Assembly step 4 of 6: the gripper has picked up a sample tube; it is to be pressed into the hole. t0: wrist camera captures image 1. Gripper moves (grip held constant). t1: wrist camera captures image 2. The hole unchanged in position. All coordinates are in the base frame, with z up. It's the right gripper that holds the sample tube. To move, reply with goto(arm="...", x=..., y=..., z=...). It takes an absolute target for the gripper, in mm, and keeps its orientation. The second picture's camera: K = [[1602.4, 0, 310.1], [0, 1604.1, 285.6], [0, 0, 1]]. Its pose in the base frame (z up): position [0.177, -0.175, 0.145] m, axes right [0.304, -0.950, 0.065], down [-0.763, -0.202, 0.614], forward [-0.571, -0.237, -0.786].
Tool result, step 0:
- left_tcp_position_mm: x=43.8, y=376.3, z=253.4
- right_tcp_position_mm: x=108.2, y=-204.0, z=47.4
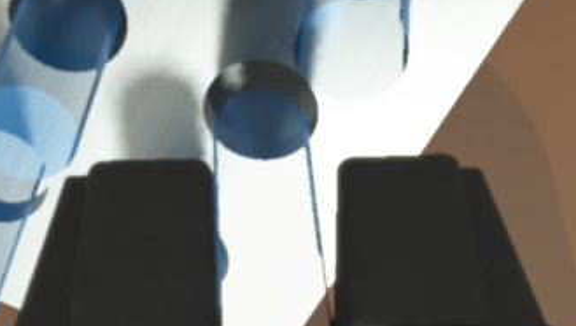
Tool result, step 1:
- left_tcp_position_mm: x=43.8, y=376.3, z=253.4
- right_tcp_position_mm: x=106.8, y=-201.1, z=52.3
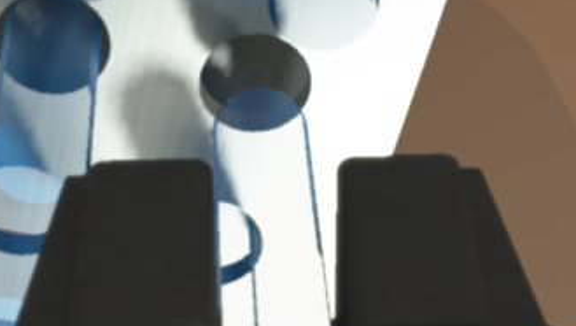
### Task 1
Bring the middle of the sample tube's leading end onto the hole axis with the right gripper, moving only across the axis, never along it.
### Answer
goto(arm="right", x=107.0, y=-200.9, z=52.3)
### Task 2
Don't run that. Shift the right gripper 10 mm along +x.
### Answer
goto(arm="right", x=116.8, y=-201.1, z=52.3)
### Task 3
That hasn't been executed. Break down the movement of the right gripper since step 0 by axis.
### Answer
x=-1.4, y=2.9, z=4.9
